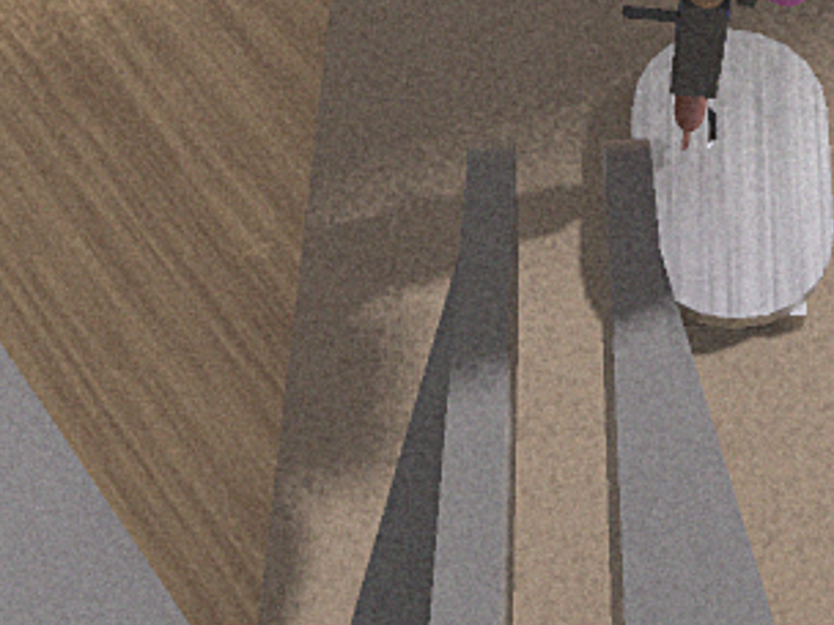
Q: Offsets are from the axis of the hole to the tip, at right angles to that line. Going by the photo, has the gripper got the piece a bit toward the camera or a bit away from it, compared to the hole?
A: A bit toward the camera, 4.0 mm.
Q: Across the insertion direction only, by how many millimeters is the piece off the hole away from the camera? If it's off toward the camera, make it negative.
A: -4.0 mm
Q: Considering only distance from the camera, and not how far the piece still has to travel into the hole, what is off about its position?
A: It is too close to the camera
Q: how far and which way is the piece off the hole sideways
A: 3.2 mm left
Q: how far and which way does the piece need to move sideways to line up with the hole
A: 3.2 mm right
